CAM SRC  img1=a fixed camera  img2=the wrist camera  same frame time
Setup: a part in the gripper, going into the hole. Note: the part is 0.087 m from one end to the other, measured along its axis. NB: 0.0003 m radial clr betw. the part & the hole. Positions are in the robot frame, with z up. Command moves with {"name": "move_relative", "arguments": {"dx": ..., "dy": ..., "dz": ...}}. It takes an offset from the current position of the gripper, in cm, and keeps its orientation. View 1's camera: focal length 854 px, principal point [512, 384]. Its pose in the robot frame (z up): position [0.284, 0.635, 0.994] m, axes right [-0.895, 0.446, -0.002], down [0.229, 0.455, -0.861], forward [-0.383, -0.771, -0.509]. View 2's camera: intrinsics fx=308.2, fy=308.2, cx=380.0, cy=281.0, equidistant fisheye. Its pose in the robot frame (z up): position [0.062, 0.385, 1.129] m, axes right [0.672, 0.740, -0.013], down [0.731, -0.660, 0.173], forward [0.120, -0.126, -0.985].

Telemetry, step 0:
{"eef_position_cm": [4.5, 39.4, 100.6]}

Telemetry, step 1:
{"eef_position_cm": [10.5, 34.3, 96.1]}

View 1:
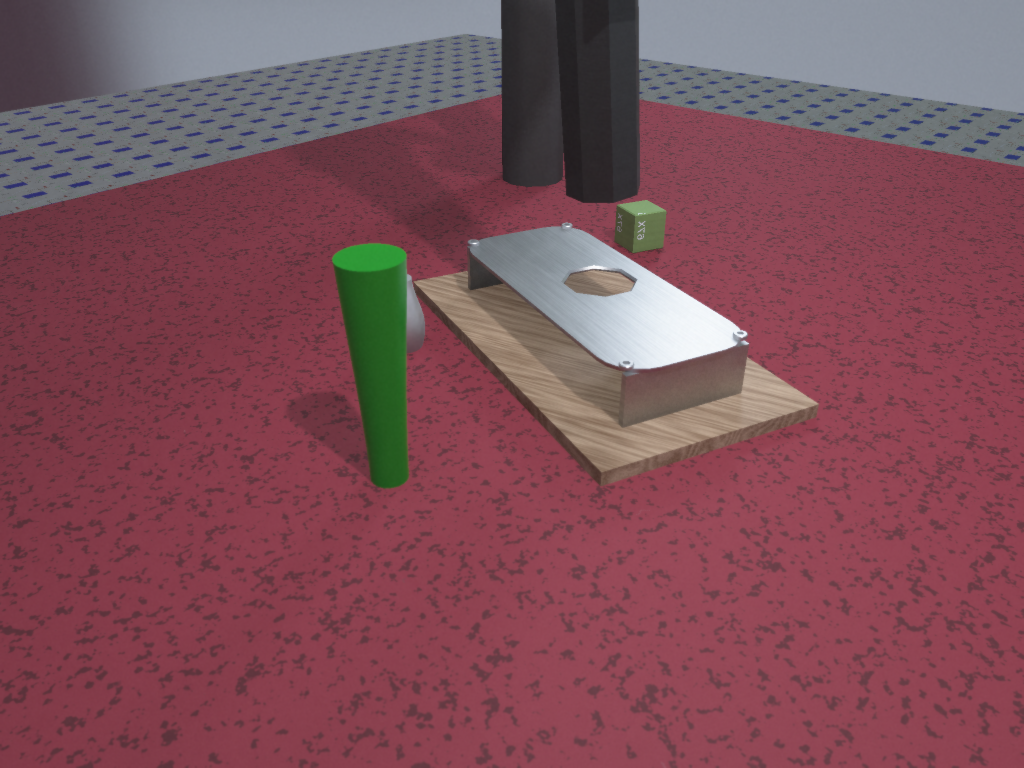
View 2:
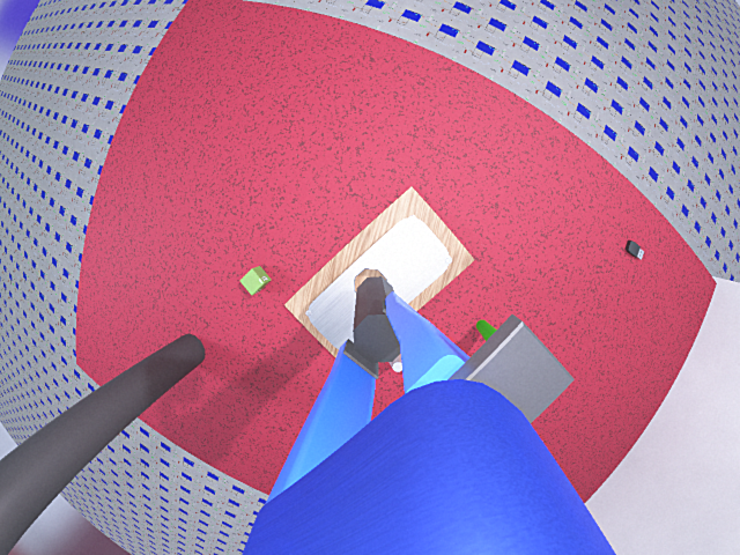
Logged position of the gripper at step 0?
[4.5, 39.4, 100.6]
